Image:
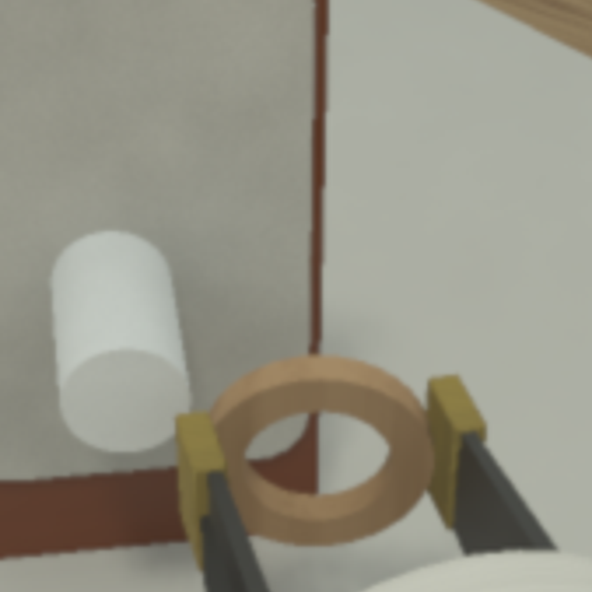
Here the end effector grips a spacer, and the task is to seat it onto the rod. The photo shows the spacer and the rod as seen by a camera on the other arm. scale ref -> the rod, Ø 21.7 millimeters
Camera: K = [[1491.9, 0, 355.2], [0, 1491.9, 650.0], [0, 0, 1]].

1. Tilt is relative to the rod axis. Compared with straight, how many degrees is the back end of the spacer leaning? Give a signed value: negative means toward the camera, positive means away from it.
+3°
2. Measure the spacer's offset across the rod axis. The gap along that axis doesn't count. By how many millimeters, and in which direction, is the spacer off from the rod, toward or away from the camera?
8 mm away from the camera
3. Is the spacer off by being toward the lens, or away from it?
Away from the lens, 8 mm.
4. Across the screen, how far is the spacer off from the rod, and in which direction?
30 mm to the right
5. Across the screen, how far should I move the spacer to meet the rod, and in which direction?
30 mm to the left
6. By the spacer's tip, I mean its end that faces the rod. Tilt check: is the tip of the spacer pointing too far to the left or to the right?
right
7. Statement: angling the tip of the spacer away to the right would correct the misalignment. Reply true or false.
false
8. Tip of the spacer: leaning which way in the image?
Right
